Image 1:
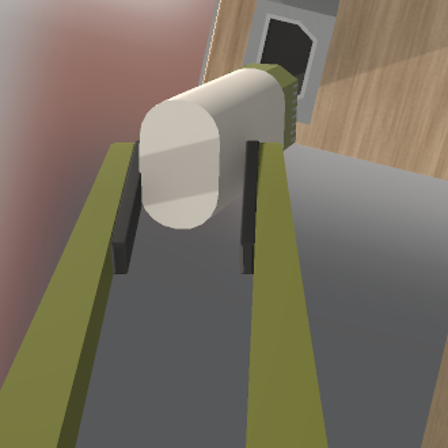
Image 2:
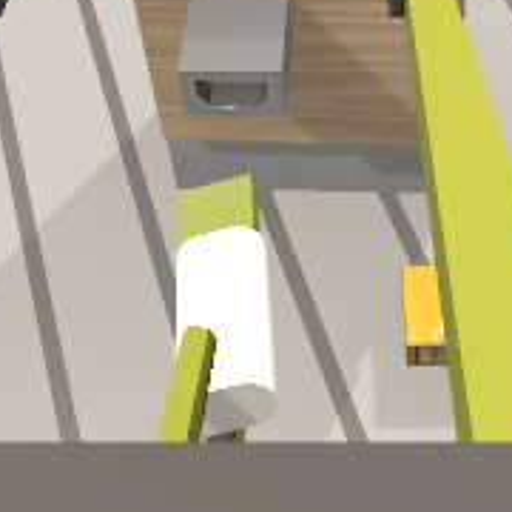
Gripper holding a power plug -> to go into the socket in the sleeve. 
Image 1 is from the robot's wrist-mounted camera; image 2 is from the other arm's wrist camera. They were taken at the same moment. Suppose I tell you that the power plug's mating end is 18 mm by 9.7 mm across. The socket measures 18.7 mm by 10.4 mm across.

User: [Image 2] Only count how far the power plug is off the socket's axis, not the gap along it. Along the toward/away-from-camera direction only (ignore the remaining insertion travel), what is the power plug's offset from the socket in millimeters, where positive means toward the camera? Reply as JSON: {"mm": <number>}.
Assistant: {"mm": -0.8}
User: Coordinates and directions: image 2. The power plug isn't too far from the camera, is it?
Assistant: Yes, it is.
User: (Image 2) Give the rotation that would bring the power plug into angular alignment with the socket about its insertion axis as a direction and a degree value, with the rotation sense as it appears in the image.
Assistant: clockwise 12 deg
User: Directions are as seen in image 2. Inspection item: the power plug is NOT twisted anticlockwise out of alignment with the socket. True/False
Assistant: False
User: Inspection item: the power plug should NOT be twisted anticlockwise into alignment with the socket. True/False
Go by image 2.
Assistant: True
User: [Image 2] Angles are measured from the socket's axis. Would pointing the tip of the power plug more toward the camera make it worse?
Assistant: No
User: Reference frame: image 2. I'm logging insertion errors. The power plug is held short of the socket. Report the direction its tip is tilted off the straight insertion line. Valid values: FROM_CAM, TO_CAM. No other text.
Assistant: FROM_CAM
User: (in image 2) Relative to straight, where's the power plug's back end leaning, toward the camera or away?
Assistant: It's leaning toward the camera.
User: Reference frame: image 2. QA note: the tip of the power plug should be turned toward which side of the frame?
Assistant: Right
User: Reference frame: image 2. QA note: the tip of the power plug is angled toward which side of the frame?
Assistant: Left
